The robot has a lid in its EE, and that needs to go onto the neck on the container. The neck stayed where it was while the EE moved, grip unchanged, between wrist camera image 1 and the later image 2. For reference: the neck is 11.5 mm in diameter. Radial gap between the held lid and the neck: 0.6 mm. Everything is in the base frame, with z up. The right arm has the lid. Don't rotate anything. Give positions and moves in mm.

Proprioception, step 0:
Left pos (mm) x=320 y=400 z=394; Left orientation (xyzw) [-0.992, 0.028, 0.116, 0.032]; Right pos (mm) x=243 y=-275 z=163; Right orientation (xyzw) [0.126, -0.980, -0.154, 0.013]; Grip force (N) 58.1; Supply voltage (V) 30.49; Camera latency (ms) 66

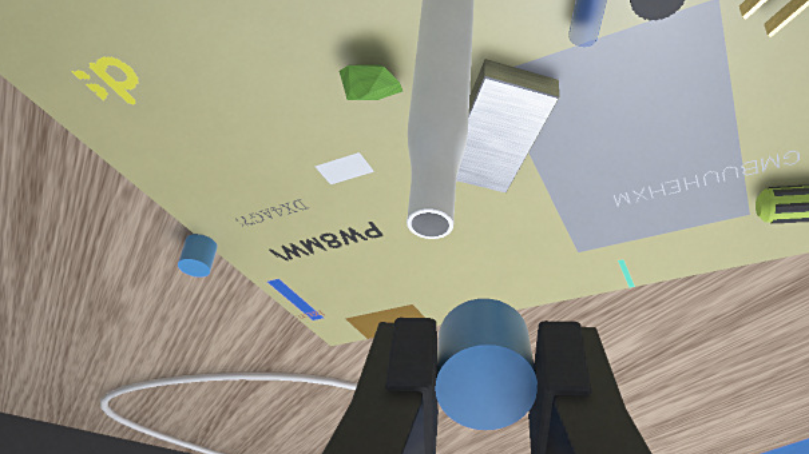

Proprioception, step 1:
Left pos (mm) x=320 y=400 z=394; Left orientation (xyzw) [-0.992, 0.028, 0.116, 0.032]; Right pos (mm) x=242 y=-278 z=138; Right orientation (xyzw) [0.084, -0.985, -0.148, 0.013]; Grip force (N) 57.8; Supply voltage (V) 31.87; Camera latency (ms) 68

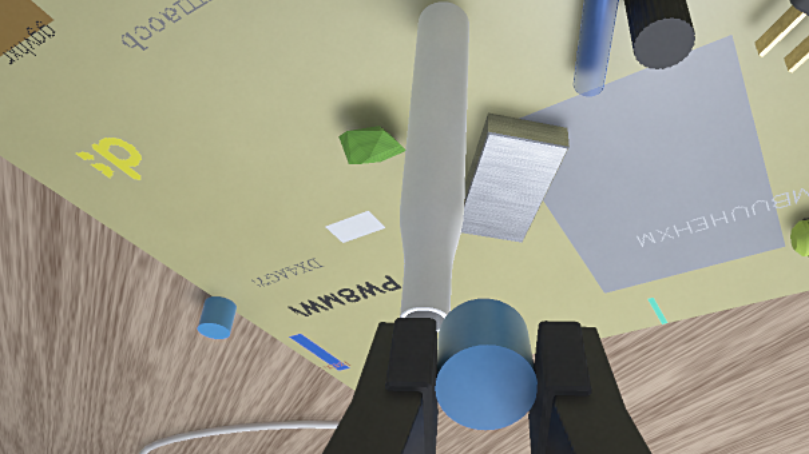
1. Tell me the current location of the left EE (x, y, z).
x=320 y=400 z=394

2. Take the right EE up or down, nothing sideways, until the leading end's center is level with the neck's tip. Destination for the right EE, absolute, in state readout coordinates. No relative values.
x=242 y=-278 z=120

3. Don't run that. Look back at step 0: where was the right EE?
x=243 y=-275 z=163
